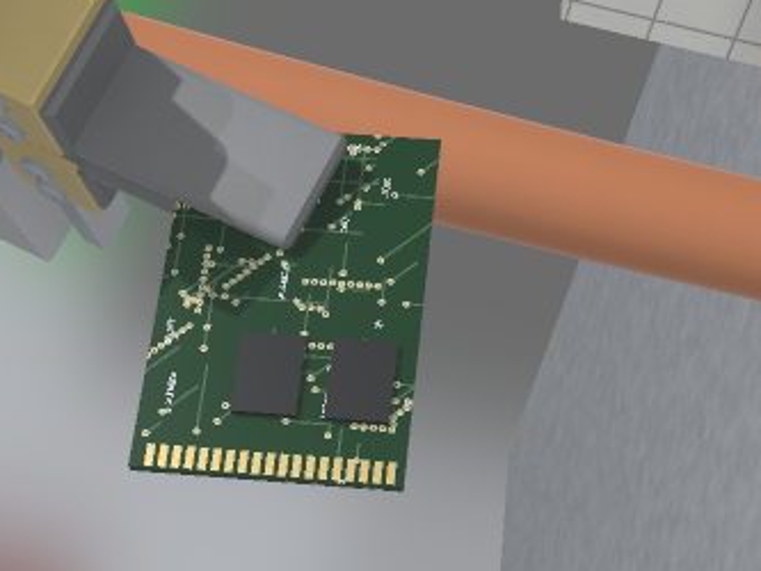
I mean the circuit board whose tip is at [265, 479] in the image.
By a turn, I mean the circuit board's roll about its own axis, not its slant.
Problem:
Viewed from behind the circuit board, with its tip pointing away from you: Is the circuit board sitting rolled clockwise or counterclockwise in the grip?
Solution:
Counterclockwise
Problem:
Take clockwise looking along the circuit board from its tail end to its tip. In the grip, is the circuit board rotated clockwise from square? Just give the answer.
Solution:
No
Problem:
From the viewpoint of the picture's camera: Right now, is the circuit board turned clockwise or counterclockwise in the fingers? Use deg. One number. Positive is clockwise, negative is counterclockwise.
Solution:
3
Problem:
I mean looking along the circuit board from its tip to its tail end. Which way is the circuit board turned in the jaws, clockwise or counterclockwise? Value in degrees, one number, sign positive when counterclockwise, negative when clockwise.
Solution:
-3
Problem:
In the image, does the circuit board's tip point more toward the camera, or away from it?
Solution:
Toward
